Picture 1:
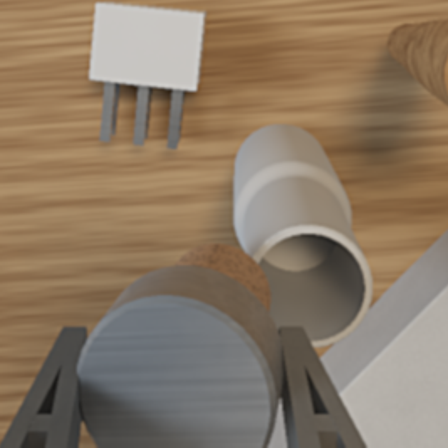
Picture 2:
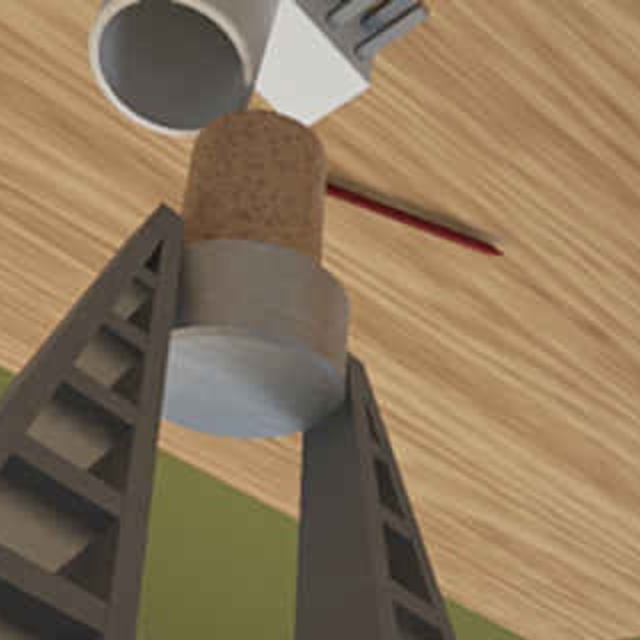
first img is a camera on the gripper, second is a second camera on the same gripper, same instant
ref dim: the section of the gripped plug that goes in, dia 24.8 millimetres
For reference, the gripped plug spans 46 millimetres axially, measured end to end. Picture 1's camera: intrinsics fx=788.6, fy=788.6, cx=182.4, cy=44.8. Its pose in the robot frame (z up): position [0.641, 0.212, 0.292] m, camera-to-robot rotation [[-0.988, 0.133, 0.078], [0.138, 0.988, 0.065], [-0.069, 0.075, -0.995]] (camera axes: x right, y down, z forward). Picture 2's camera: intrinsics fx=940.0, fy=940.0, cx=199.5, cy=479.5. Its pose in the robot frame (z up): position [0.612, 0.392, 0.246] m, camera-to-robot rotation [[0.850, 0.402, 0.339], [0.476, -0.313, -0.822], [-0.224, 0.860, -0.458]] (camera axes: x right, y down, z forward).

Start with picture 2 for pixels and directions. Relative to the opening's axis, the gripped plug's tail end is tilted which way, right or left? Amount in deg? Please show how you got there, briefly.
Tip at (258, 159)
30 mm back along its center line: (242, 304)
If it were straight, that would be at (222, 291)
The difference has a component of 24.0 px right
At about 6.18 px/mm, that's 24.0 / 6.18 = 3.9 mm
Its tail end leans asin(3.9 / 30) = 7° that way, so its tip points left
=> Right, 7 degrees
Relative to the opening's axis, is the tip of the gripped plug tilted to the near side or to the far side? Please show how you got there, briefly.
If it were straight, the gripped plug would be seen about 44° from end-on
It's seen about 48° from end-on
Its tail end leans 48 - 44 = 4° to the far side, so its tip points to the near side
=> Near side
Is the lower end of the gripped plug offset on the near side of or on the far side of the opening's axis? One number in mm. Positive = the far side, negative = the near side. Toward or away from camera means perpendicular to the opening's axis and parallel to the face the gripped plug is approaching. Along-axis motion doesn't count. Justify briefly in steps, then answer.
Picture 2: tip at (258, 159), opening at (170, 69)
Picture 1: tip at (218, 294), opening at (309, 287)
Let g be the gap along the axis, d the offset away from picture 2's camera, and s the offset to the right in picture 2
s ≈ 18.9 mm
In picture 2 it looks 7.7 mm out along the axis: 0.65 g + 0.75 d - 0.06 s = 7.7
In picture 1 it looks -2.4 mm out along the axis: 0.37 g - 0.91 d + 0.17 s = -2.4
Solving: g = 4.4 mm, d = 8.0 mm
=> 8.0
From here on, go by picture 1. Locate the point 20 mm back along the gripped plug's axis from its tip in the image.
(201, 332)
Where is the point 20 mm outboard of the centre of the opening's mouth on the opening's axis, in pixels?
(317, 325)
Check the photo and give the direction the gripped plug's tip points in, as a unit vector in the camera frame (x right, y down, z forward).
[0.21, -0.07, 0.98]
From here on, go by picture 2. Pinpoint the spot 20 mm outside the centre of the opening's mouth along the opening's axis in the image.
(140, 153)
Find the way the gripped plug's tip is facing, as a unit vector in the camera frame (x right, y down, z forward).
[0.11, -0.92, 0.39]
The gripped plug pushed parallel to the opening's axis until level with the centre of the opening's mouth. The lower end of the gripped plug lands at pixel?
(263, 141)
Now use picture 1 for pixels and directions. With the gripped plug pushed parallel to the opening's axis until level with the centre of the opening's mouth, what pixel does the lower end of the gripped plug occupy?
(219, 287)
